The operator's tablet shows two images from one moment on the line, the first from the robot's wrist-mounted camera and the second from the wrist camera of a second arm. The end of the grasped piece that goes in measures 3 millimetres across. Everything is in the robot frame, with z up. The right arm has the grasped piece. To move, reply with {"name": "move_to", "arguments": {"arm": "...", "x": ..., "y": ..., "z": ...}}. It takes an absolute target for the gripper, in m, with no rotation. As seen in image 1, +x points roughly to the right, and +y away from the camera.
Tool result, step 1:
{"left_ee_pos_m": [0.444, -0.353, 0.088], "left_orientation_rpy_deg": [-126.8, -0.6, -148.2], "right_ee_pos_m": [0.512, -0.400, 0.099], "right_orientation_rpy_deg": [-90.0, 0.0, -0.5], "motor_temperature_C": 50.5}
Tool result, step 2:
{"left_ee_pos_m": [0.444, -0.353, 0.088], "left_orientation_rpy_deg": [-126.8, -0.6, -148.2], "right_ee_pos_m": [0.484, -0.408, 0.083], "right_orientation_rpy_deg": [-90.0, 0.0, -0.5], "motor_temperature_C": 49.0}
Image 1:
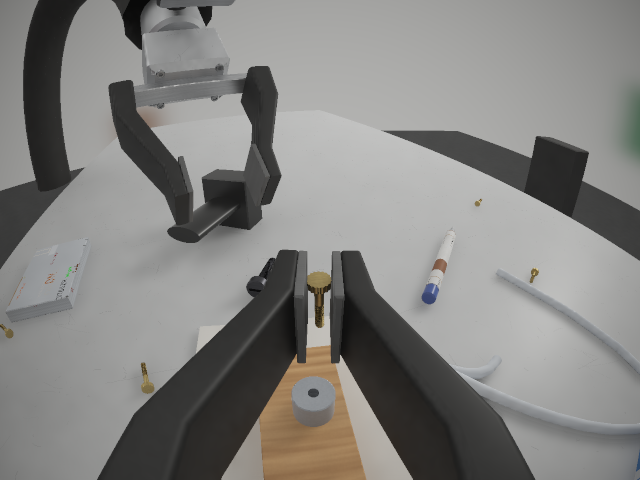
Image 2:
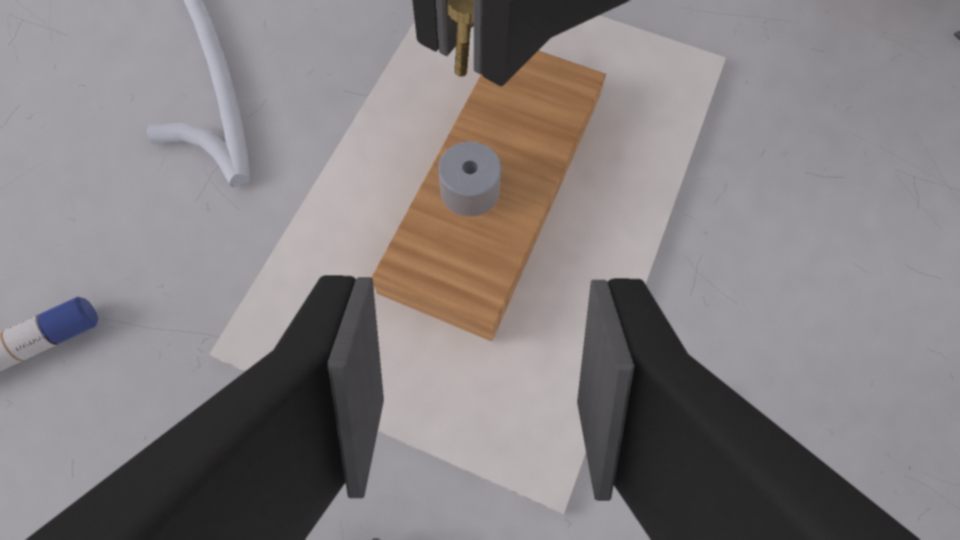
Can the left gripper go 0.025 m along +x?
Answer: {"name": "move_to", "arguments": {"arm": "left", "x": 0.469, "y": -0.353, "z": 0.088}}
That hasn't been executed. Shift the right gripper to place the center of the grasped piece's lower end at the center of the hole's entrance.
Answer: {"name": "move_to", "arguments": {"arm": "right", "x": 0.482, "y": -0.408, "z": 0.045}}
